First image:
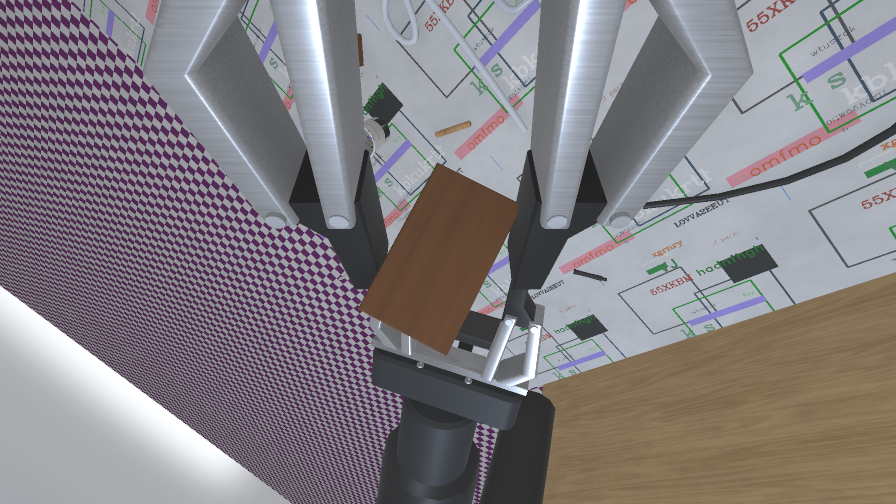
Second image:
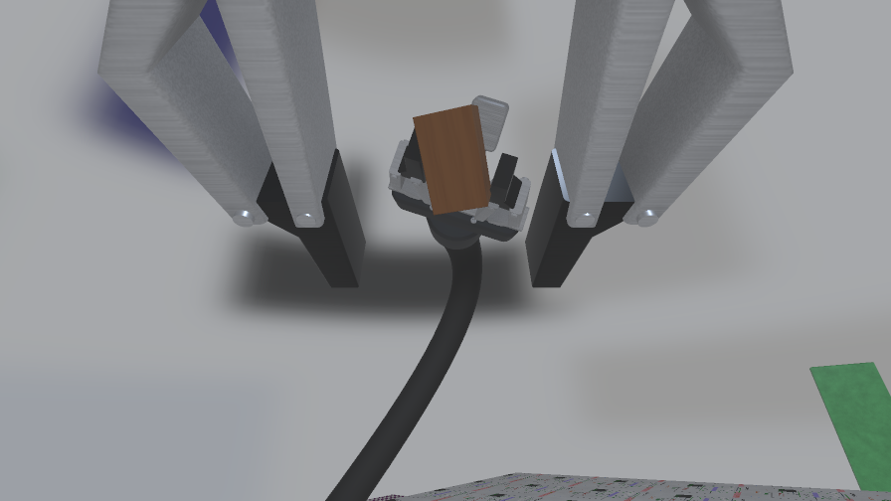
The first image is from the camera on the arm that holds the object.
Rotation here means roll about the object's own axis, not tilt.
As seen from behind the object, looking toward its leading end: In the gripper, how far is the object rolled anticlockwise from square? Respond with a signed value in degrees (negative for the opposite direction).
-27

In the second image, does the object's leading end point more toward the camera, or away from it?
toward

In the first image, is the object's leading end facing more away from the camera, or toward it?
away

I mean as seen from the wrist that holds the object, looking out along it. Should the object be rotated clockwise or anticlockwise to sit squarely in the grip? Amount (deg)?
27° anticlockwise
